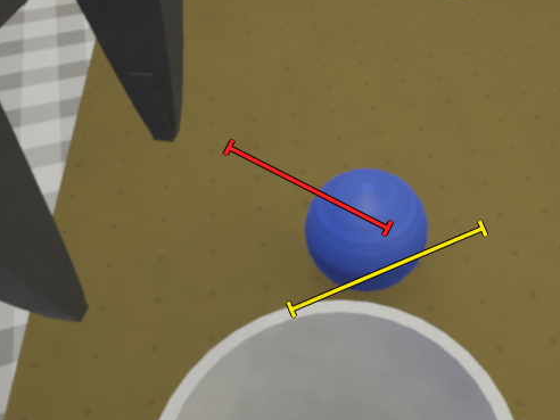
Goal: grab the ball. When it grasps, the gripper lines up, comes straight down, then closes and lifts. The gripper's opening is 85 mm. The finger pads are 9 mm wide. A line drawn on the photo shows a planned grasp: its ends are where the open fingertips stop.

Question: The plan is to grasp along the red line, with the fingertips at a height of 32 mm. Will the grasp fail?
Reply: Yes
